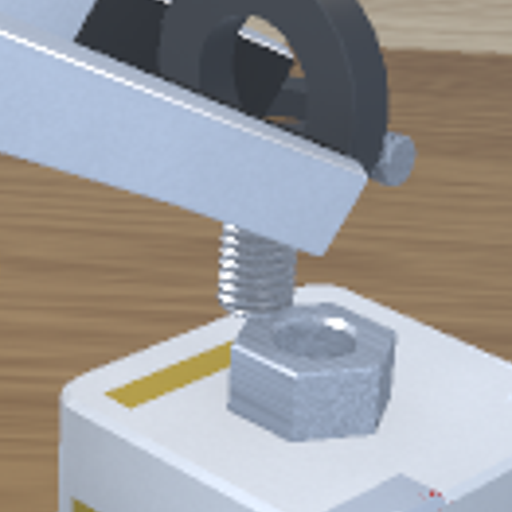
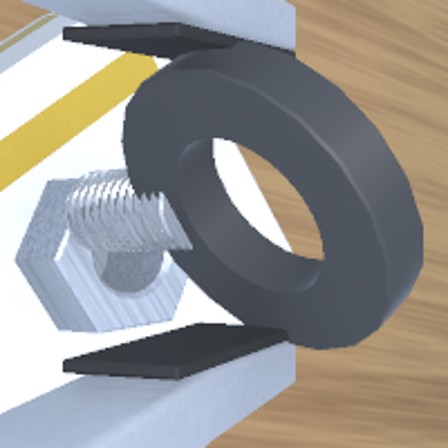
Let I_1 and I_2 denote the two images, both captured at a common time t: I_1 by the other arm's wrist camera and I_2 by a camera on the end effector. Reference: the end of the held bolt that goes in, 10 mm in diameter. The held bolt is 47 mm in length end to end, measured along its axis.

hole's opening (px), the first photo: (315, 336)

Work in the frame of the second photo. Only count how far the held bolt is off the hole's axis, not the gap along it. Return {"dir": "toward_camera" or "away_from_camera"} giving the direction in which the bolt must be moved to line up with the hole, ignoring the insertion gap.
{"dir": "away_from_camera"}
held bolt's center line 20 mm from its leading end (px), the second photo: (203, 205)
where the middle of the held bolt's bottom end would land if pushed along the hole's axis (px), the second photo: (85, 212)
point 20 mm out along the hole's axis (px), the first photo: (326, 193)
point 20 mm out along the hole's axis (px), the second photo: (237, 250)

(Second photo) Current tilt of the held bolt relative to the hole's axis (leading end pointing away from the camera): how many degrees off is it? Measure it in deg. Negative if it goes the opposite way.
0
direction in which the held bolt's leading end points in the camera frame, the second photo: [-0.71, 0.06, 0.70]
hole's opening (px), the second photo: (133, 250)

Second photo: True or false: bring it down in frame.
True

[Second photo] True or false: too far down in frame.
False
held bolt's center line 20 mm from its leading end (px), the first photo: (264, 159)
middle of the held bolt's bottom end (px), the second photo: (97, 211)
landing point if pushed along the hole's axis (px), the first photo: (254, 321)
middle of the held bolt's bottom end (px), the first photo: (255, 303)

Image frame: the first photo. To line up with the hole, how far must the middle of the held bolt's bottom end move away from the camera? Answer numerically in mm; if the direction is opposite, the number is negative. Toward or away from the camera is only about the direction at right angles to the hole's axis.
-3.0

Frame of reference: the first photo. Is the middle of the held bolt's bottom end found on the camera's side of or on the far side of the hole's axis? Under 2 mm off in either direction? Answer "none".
far side
